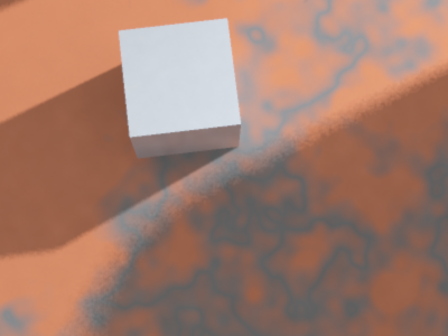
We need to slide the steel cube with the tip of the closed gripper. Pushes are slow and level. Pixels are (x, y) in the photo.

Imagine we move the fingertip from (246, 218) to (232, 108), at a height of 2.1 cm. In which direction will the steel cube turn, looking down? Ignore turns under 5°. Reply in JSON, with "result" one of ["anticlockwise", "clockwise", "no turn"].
{"result": "anticlockwise"}
